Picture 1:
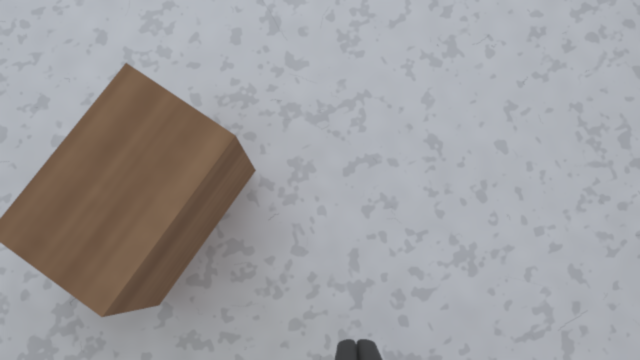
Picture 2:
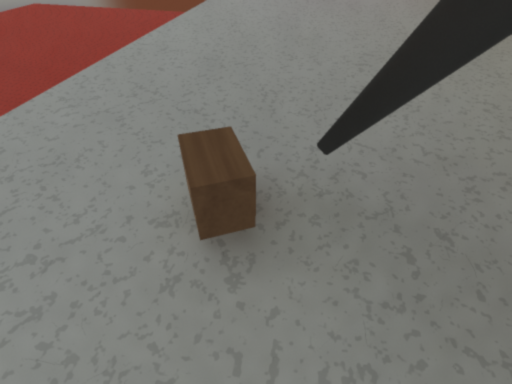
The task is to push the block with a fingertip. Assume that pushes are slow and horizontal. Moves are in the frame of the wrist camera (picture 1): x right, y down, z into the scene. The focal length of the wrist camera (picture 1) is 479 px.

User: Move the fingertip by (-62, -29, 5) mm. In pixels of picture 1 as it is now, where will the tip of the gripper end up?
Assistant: (115, 234)

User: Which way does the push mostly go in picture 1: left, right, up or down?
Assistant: left

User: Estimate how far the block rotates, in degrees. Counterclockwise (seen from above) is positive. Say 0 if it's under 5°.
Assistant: -26
